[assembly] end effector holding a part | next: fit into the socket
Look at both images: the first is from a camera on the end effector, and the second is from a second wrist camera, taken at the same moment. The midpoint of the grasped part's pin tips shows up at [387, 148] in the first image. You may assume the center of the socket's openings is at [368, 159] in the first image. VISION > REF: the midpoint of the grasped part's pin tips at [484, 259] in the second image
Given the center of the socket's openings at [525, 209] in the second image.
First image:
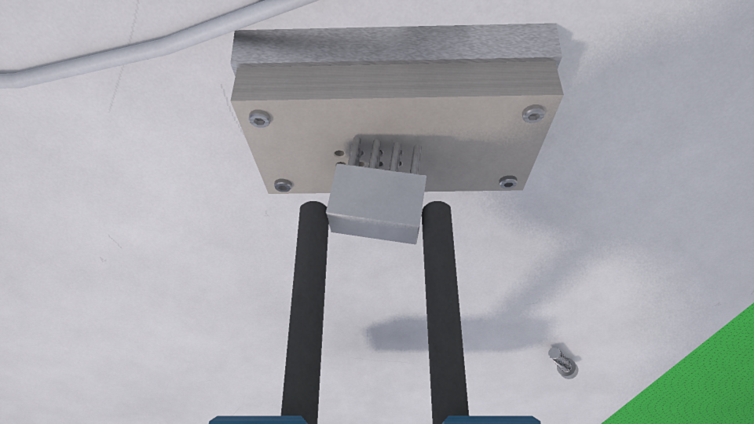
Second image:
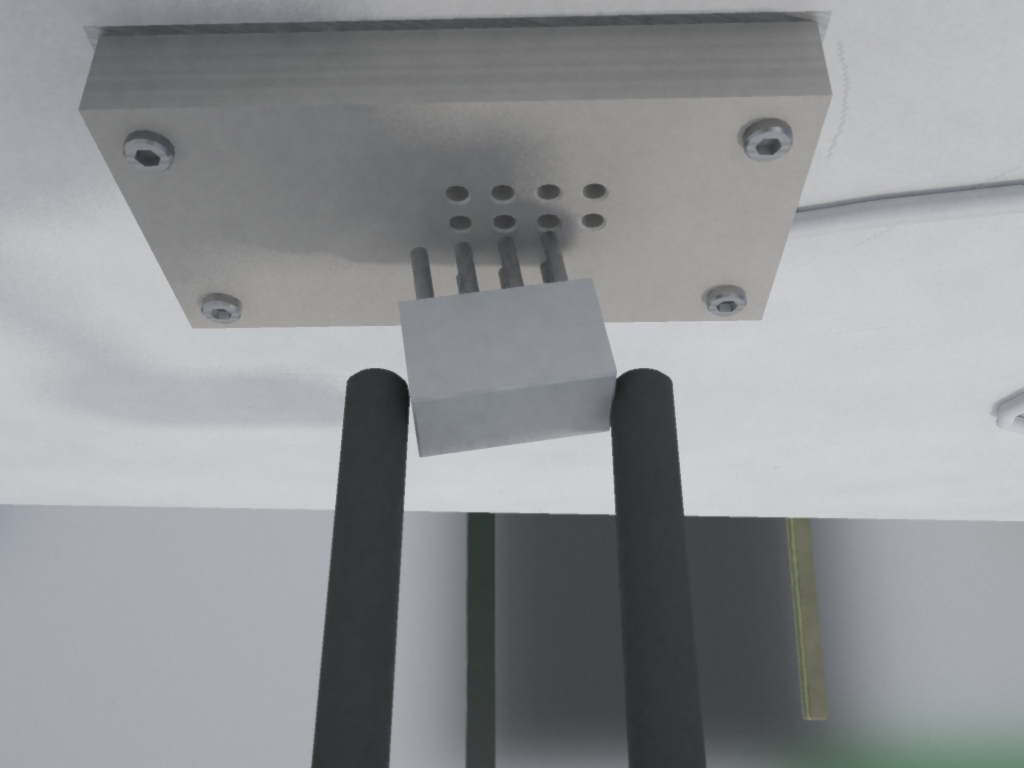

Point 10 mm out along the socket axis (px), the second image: [526, 281]
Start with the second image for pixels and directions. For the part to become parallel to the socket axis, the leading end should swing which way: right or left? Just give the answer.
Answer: Right
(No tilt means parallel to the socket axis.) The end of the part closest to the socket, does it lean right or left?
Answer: It leans left.
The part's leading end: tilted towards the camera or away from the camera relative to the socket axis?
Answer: Away
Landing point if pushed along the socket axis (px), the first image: [387, 143]
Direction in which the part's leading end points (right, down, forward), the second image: [-0.16, -0.81, 0.57]
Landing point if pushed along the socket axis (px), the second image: [485, 247]
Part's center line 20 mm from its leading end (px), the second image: [511, 396]
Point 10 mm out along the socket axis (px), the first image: [368, 190]
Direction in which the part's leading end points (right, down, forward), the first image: [0.16, -0.89, 0.42]
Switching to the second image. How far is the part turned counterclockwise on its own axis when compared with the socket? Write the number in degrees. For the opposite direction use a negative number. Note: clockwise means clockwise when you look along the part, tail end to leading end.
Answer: -2
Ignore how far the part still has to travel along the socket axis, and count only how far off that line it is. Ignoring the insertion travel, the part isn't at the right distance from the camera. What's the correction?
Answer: Bring it closer to the camera.
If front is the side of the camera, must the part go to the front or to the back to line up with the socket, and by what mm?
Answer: To the front, 7 mm.
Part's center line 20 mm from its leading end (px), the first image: [374, 219]
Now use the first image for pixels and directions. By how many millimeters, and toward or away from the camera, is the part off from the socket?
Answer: 7 mm toward the camera.
